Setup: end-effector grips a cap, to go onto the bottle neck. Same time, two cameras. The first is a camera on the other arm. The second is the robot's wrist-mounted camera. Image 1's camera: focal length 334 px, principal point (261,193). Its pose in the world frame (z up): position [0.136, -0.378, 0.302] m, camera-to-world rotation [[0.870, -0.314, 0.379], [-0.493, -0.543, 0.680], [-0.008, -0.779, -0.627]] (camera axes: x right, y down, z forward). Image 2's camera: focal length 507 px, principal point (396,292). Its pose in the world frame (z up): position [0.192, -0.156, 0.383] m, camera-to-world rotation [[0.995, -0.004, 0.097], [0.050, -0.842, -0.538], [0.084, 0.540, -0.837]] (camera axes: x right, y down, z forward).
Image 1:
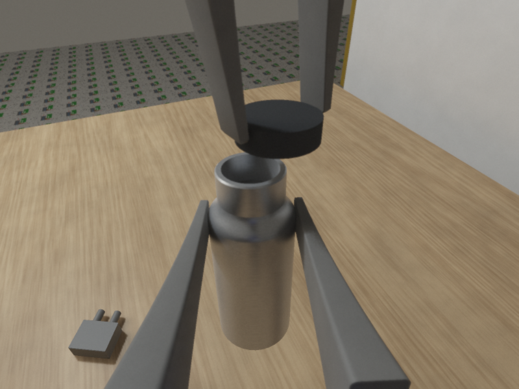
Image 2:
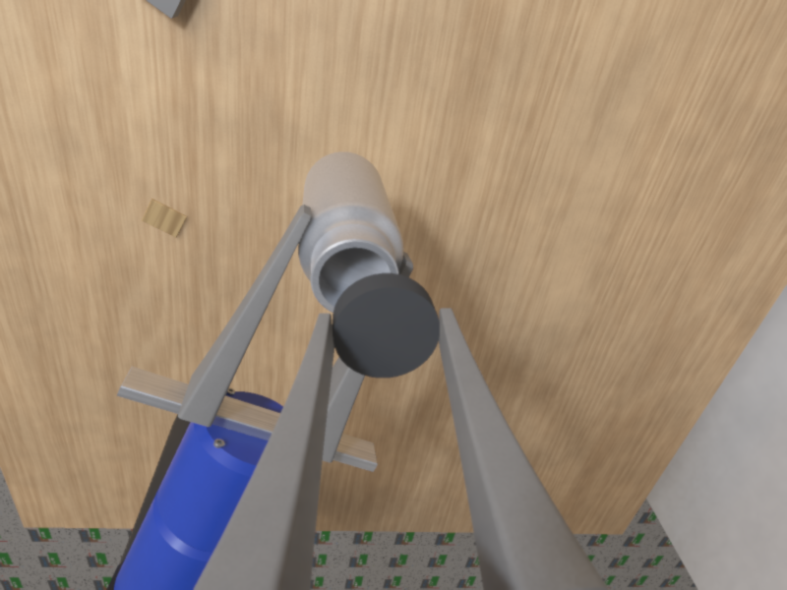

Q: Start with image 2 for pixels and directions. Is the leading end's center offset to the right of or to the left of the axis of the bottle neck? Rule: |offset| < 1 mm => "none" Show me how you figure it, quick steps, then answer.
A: Leading end at (383,318), bottle neck at (355,280)
Gap along the axis ≈ 16.1 mm
Pushed straight on, it lands at (379,297)
Its miss has a component of 21.4 px to the right
Scale that way ≈ 2.5 px/mm
Offset = 21.4 / 2.5 = 8.6 mm
Answer: right
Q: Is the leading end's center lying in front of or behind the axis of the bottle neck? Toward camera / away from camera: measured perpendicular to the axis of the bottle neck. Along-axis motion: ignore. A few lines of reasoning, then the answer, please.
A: Image 2: leading end at (383,318), bottle neck at (355,280)
Image 1: leading end at (277,138), bottle neck at (250,167)
Let g be the gap along the axis, d the offset away from image 2's camera, and s the offset to the right in image 2
s ≈ 8.5 mm
In image 2 it looks 15.5 mm out along the axis: 0.46 g + 0.89 d - 0.04 s = 15.5
In image 1 it looks 12.6 mm out along the axis: 0.87 g - 0.4 d + 0.29 s = 12.6
Solving: g = 16.0 mm, d = 9.5 mm
Answer: behind
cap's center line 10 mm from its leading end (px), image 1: (278,117)
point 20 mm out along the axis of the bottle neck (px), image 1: (249,129)
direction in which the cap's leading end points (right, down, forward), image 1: [0.01, 0.83, 0.56]
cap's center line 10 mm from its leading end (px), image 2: (386,332)
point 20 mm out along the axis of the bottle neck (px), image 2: (358,306)
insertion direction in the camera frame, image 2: [-0.13, -0.48, 0.87]
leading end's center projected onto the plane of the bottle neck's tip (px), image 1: (276,169)
